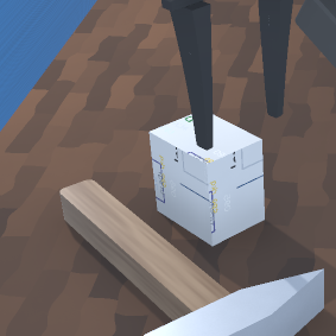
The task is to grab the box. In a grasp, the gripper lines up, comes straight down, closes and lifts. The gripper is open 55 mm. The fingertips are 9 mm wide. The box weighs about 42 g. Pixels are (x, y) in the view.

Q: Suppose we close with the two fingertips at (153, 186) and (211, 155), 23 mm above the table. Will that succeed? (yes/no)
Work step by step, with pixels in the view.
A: Way in: clear.
The fingers overlap it by 39 mm from their tips.
Width at the pads: 45 mm
Once gripped, the pads press on it head-on.
Weight: about 42 g
Center of mass: (207, 176), 29 mm horizontally from the middle of where it's gripped
The pads can hold that.
Answer: yes
